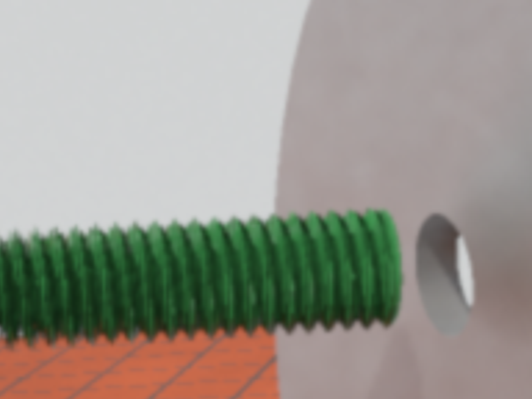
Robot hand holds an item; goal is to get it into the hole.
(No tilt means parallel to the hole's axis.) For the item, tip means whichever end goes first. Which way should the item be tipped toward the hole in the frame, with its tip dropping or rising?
rising
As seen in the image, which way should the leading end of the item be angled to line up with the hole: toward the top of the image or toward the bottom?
top
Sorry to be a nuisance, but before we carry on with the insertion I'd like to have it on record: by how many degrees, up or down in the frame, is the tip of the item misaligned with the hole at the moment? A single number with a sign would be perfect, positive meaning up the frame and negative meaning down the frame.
-5°
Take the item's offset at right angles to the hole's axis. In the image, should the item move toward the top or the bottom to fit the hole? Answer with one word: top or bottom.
bottom
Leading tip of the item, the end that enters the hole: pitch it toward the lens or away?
Away
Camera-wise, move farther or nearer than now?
Farther
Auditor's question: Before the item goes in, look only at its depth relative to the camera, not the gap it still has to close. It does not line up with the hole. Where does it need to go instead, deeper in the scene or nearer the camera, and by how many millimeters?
Deeper in the scene, 2.6 mm
